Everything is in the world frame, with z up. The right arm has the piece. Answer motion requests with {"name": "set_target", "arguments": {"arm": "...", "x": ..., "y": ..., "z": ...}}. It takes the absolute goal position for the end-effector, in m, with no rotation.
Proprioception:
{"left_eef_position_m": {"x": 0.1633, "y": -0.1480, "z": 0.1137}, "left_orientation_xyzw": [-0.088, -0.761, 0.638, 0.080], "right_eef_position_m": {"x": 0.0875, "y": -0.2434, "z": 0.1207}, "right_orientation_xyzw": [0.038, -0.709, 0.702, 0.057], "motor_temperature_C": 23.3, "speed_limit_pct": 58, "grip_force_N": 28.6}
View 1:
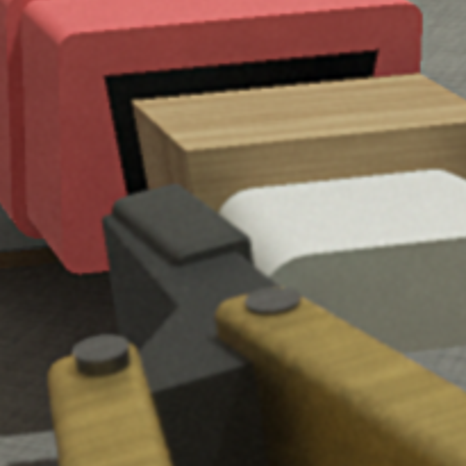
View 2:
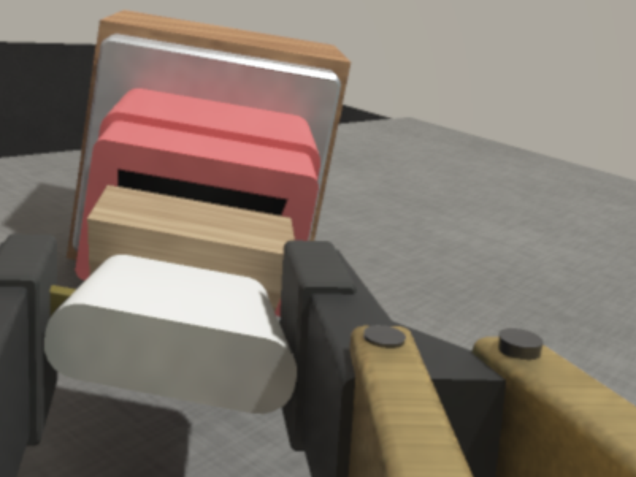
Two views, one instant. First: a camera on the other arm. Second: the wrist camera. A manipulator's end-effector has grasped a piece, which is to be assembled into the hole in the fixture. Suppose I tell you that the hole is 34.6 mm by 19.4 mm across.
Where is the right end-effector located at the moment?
{"x": 0.0875, "y": -0.2434, "z": 0.1207}
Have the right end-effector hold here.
{"name": "set_target", "arguments": {"arm": "right", "x": 0.0875, "y": -0.2434, "z": 0.1207}}
